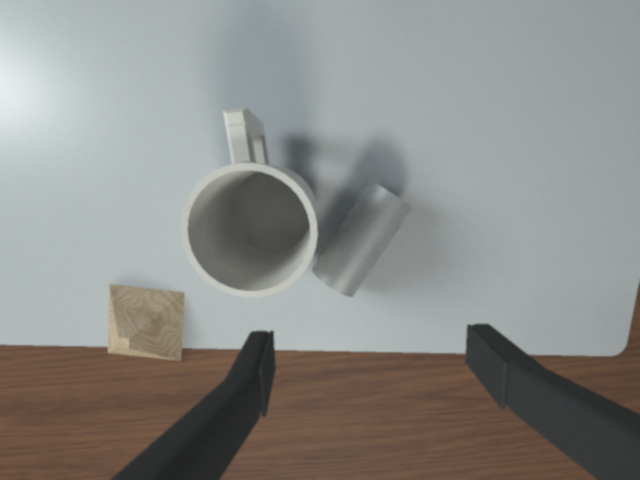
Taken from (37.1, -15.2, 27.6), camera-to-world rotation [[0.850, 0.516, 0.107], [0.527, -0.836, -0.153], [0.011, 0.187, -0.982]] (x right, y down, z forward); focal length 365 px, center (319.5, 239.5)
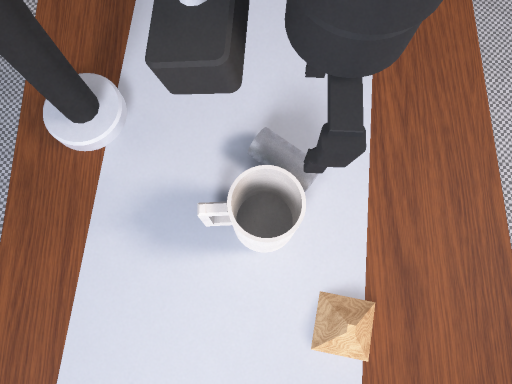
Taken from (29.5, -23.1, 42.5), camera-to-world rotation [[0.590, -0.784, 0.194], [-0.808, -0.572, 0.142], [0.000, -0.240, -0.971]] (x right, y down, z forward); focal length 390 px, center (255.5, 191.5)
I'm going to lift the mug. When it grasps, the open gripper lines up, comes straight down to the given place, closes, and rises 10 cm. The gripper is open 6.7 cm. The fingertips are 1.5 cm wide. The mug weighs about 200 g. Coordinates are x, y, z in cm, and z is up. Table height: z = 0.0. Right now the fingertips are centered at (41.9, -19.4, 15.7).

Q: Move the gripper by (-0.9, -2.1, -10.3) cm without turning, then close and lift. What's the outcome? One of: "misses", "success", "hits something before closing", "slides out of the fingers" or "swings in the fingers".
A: misses
